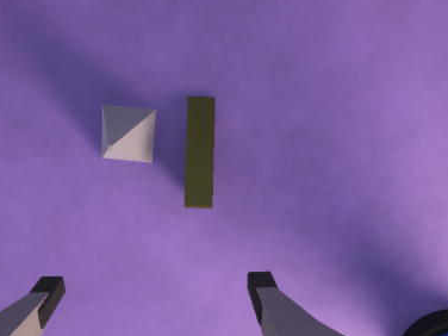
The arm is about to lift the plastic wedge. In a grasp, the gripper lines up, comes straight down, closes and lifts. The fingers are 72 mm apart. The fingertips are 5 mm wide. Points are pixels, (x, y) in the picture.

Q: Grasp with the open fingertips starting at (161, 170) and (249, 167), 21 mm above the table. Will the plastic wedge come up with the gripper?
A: Yes.
